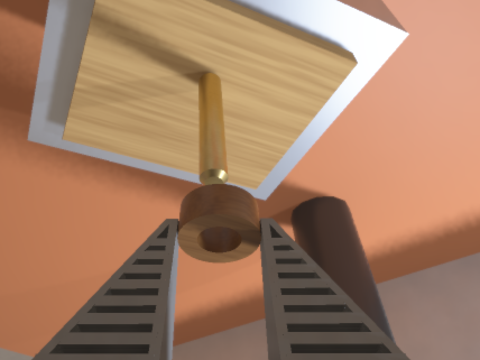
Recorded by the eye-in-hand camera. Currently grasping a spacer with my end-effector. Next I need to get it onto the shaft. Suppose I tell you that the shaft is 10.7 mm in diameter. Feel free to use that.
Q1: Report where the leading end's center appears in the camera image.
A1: (219, 209)
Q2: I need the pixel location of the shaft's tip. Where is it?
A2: (213, 182)
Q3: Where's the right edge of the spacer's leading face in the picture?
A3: (258, 208)
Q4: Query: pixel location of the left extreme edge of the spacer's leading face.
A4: (180, 210)
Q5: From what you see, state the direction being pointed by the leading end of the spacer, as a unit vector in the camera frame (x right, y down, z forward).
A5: [0.00, -0.65, 0.76]
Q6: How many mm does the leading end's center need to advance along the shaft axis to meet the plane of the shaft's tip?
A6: 12.5 mm
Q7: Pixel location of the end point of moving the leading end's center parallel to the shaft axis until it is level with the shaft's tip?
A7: (217, 180)
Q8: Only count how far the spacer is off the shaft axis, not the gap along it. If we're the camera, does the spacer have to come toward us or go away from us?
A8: away from us
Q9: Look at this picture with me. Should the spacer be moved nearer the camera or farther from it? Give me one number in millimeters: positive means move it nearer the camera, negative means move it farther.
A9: -1.0 mm
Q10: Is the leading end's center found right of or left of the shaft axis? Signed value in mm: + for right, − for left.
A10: 1.4
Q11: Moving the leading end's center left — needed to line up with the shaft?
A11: yes
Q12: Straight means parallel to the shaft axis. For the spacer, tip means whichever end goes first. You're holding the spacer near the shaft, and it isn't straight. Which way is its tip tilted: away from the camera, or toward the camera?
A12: away
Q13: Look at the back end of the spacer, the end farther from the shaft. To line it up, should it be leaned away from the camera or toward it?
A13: Away
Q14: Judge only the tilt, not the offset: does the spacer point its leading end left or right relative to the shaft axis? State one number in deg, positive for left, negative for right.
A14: -2
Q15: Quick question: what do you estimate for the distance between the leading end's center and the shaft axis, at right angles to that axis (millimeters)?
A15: 1.8
